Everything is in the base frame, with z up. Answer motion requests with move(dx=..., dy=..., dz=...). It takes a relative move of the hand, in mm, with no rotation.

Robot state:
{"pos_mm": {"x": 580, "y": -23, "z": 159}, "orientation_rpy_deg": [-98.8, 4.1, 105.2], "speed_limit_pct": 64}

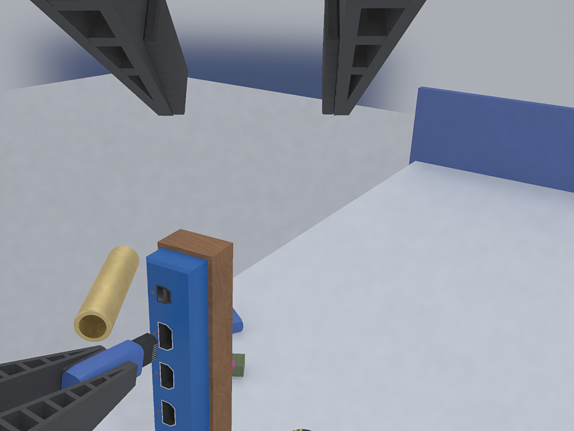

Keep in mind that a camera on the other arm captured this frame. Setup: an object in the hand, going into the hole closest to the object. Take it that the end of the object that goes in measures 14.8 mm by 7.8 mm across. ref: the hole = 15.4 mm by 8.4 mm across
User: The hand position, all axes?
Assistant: {"x": 580, "y": -23, "z": 159}
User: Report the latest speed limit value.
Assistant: 64%
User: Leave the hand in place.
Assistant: move(dx=0, dy=0, dz=0)
